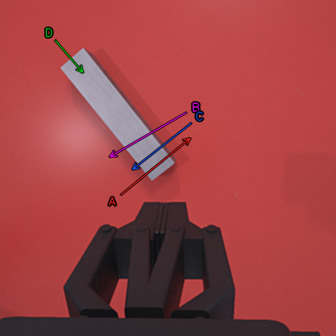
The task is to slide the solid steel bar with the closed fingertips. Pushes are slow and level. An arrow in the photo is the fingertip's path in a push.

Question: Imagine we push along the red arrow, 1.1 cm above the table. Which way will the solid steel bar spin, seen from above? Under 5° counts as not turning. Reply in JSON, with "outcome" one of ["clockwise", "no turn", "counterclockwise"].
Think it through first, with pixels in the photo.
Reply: The push goes from [121, 194] to [189, 138].
In the photo, it goes mostly right.
The center of mass is at [121, 116].
The push's line passes below the center of mass.
Pushing right, below the center of mass, turns it counterclockwise.
Answer: {"outcome": "counterclockwise"}
